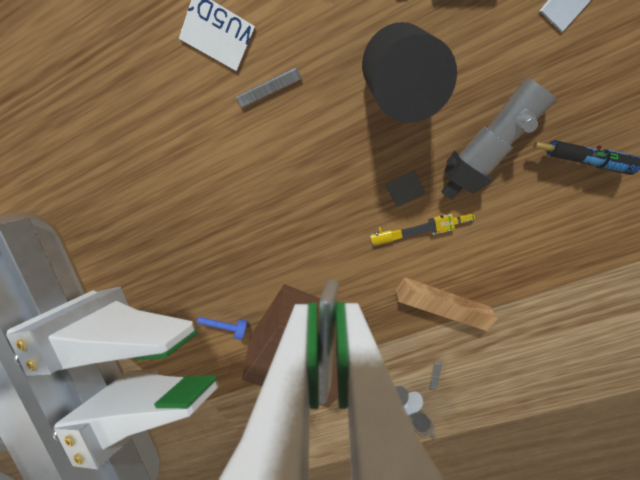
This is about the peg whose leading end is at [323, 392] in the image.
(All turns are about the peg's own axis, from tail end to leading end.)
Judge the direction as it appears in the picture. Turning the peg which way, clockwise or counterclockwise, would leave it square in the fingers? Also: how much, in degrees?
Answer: Counterclockwise, 15.5°
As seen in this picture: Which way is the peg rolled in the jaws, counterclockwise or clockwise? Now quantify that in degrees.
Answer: Clockwise, 15.5°
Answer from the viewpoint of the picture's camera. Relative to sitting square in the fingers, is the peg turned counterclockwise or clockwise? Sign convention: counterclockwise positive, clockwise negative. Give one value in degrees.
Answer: -15.5
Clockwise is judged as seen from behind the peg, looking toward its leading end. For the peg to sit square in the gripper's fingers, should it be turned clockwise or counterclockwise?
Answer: Counterclockwise
